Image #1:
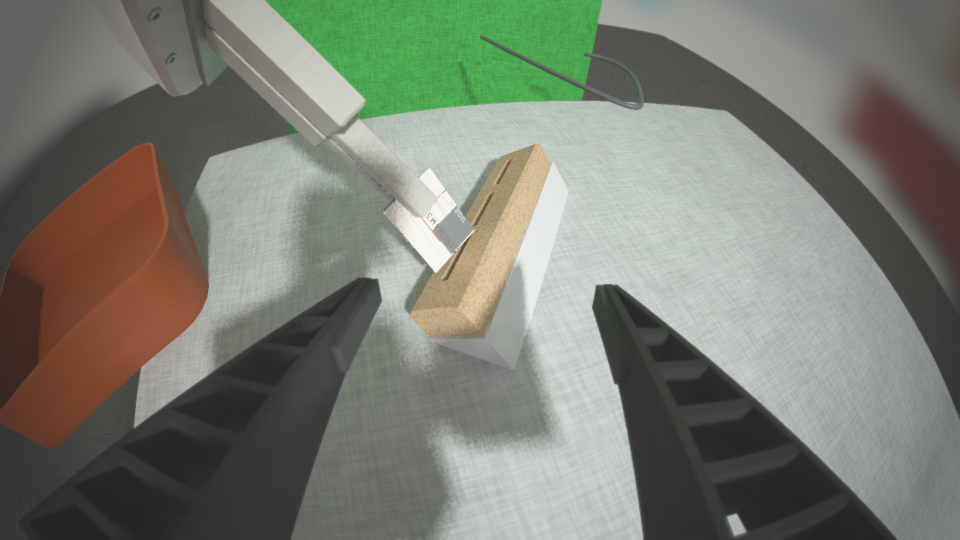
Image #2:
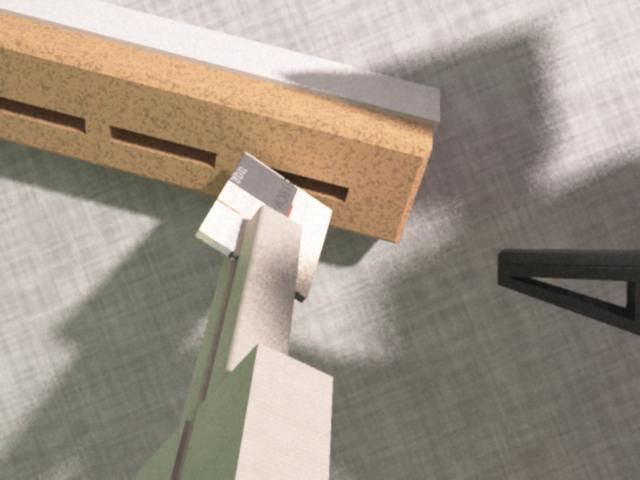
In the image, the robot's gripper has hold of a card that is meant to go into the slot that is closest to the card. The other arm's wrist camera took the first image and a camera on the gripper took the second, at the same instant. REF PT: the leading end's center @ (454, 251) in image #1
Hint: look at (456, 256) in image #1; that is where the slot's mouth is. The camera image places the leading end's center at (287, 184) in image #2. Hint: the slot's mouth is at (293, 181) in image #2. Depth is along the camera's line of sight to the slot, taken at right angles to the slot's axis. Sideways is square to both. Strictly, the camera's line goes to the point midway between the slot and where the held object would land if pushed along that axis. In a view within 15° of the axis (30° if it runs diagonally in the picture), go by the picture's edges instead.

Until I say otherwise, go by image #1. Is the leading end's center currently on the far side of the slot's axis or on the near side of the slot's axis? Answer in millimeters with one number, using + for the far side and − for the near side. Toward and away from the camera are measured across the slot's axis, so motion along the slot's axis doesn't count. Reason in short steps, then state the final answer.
Image #1: leading end at (454, 251), slot at (456, 256)
Image #2: leading end at (287, 184), slot at (293, 181)
Let g be the gap along the axis, d the offset away from image #1's camera, and s the offset to the right in image #1
s ≈ 0.7 mm
In image #1 it looks 2.2 mm out along the axis: 0.89 g + 0.46 d = 2.2
In image #2 it looks -0.9 mm across the axis (right is positive): -0.56 d - 0.83 s = -0.9
Solving: g = 2.2 mm, d = 0.6 mm
=> 0.6
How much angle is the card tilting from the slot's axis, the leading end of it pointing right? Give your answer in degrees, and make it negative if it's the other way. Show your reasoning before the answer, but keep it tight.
Leading end at (454, 251)
10 mm back along its center line: (440, 232)
If it were straight, that would be at (440, 232)
The difference has a component of 0.0 px left
At about 2.61 px/mm, that's 0.0 / 2.61 = 0.0 mm
Its back end leans asin(0.0 / 10) = 0° that way
=> 0
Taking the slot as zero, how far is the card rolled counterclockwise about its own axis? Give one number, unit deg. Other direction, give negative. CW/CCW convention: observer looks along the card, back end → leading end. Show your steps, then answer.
Across its leading end, its midline runs from (434, 272) to (473, 230)
Matched to the slot, that would run from (442, 272) to (465, 231)
So it's rolled about 23° clockwise
=> -23
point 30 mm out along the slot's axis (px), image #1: (411, 199)
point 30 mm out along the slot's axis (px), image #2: (261, 256)
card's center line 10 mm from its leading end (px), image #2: (277, 206)
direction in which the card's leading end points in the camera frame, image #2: [0.16, -0.56, 0.81]
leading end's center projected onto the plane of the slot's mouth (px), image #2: (289, 179)
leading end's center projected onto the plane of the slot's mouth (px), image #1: (457, 254)
